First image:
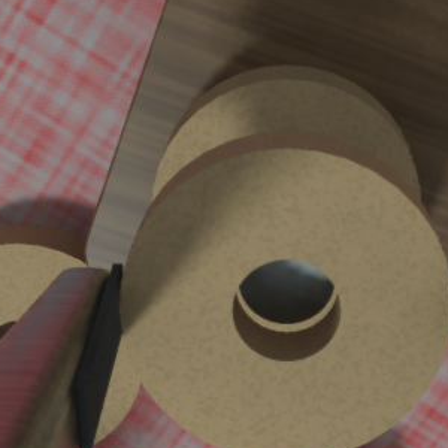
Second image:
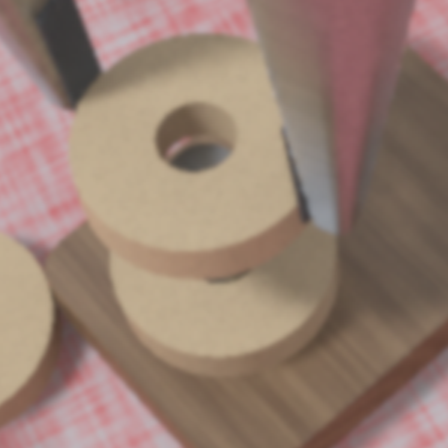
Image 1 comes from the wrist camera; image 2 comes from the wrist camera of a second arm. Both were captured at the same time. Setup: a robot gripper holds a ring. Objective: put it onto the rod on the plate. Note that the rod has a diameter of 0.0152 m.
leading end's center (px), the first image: (286, 284)
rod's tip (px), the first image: (286, 279)
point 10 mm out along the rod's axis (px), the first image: (286, 305)
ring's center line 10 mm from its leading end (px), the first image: (286, 307)
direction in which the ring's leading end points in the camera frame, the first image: [0.00, -0.28, 0.96]
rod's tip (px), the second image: (203, 176)
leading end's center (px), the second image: (202, 169)
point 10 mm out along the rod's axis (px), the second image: (196, 151)
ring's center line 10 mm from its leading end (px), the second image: (196, 141)
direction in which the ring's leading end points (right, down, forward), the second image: [-0.04, 0.49, 0.87]
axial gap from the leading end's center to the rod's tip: 0.25 cm
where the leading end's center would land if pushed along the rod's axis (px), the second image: (203, 175)
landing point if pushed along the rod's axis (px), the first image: (286, 278)
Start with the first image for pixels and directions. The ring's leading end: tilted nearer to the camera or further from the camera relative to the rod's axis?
further
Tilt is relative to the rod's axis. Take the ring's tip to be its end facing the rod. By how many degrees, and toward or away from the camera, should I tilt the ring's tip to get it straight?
2.7 degrees, toward the camera.
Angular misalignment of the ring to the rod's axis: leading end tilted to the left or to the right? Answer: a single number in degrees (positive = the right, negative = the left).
+0.1
